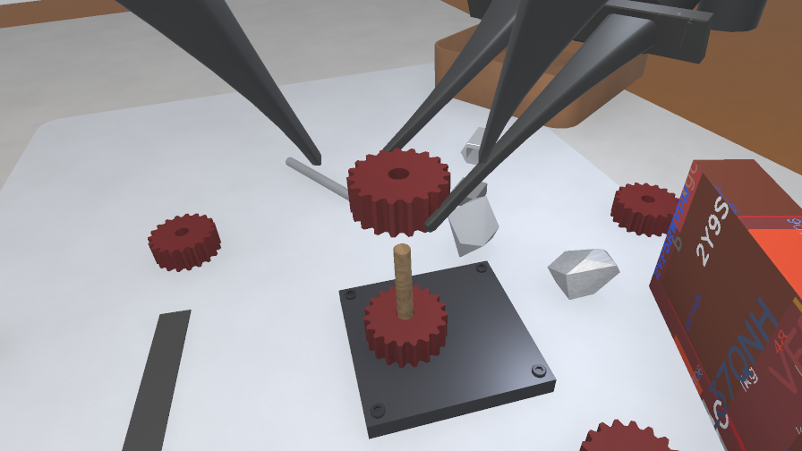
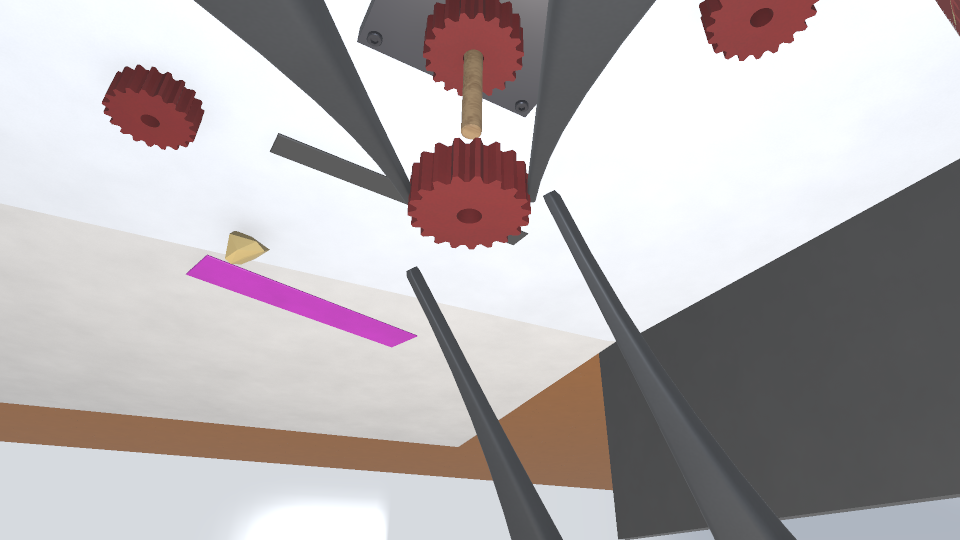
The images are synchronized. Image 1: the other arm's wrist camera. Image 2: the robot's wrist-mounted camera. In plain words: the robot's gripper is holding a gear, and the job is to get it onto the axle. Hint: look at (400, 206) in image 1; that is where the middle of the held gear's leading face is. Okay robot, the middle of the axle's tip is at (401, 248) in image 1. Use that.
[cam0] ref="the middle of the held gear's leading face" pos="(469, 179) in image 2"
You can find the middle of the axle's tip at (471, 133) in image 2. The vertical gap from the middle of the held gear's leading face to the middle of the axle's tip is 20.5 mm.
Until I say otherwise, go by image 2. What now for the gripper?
It's lined up and straight, so slide it straight on.
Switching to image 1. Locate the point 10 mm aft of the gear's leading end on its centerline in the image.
(399, 184)
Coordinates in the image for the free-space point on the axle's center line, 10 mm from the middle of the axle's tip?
(400, 228)
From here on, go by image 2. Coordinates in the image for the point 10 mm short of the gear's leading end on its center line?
(469, 204)
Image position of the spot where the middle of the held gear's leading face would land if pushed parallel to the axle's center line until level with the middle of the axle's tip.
(471, 132)
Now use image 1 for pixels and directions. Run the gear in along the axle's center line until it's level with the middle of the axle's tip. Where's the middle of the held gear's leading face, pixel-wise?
(402, 247)
